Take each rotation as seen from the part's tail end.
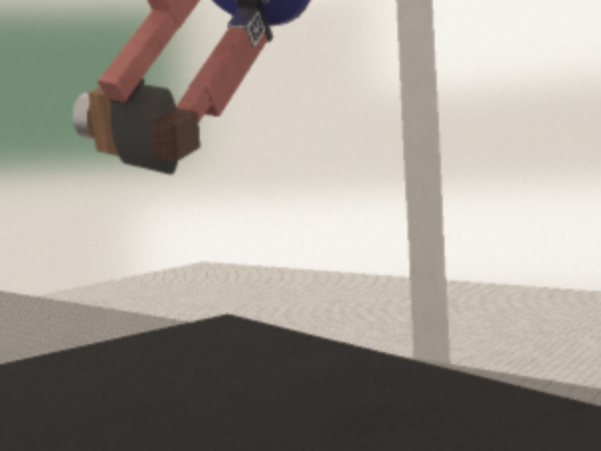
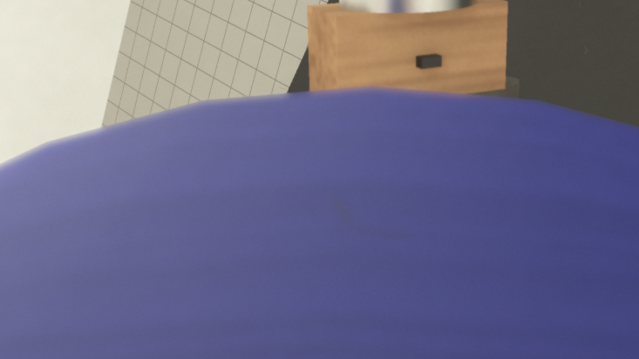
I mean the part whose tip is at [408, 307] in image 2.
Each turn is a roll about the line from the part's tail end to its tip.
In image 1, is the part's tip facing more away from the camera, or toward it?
Toward

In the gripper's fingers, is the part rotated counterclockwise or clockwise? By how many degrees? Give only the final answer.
28° counterclockwise

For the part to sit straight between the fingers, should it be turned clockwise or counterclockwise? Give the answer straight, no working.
Clockwise
